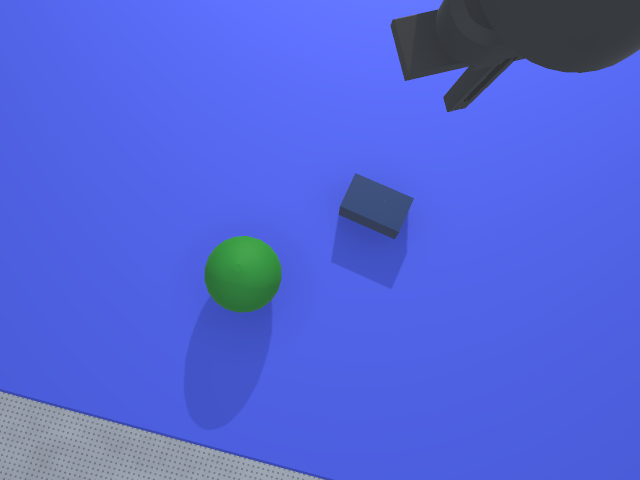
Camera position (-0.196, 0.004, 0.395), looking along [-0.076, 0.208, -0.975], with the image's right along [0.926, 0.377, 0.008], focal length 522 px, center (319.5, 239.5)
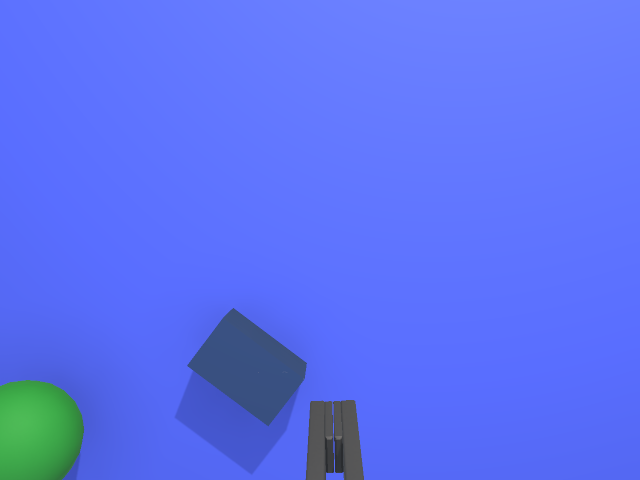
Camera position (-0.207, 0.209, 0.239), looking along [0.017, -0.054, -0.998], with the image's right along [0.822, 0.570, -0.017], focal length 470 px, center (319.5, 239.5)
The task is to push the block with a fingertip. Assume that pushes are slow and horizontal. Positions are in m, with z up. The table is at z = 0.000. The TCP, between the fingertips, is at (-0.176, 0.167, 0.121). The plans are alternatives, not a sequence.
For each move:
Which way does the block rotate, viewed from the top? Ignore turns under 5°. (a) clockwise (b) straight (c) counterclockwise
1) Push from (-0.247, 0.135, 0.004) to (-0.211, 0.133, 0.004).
a
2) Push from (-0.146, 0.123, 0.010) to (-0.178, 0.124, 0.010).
b
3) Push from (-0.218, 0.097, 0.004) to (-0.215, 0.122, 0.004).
a
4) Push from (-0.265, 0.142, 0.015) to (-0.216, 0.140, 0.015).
a
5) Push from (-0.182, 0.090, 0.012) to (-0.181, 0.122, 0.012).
c
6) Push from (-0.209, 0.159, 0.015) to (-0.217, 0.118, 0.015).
c
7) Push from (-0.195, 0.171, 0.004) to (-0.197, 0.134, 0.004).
b
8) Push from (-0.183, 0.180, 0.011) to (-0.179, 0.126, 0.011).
a
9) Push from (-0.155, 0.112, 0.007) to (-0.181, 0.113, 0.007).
a
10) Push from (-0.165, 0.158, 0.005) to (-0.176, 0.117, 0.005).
a
